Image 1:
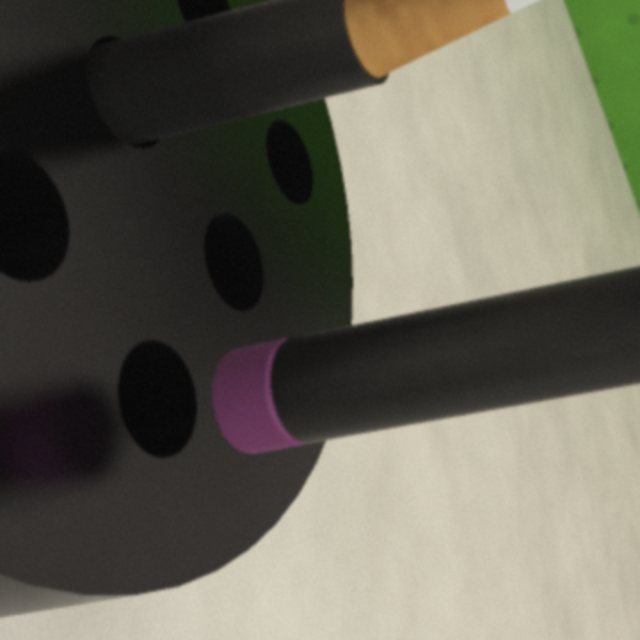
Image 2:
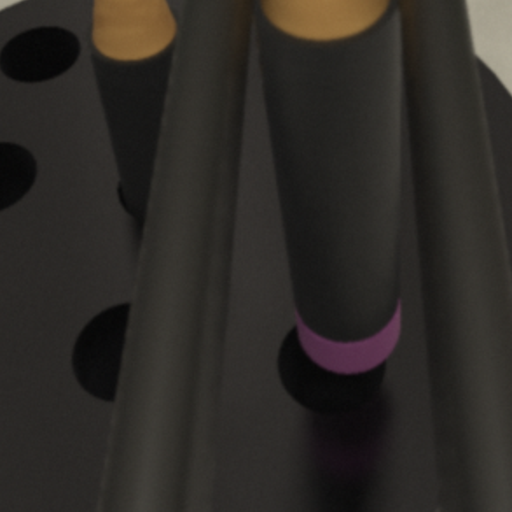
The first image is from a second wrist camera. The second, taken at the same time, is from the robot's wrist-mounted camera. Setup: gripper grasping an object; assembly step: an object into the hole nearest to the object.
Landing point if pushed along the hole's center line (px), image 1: (167, 416)
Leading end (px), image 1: (242, 401)
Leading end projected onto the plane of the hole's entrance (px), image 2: (348, 367)
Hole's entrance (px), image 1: (159, 398)
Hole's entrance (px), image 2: (331, 360)
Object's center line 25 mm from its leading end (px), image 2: (343, 250)

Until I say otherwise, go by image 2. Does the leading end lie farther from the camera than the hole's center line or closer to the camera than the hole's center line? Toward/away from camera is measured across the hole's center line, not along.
Closer
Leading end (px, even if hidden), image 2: (349, 326)

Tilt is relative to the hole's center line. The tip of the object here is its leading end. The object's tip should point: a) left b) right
a

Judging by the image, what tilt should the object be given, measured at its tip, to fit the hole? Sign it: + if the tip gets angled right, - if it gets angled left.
-2°
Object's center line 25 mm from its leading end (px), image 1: (373, 376)

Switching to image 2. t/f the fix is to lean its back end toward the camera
false

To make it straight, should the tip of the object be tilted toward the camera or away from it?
The tip should be tilted 3° toward the camera.
